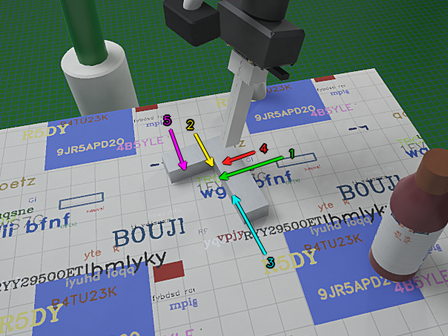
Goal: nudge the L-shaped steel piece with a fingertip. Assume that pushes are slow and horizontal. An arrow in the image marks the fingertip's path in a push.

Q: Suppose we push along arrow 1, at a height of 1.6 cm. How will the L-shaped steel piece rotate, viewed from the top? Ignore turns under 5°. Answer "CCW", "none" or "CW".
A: CW
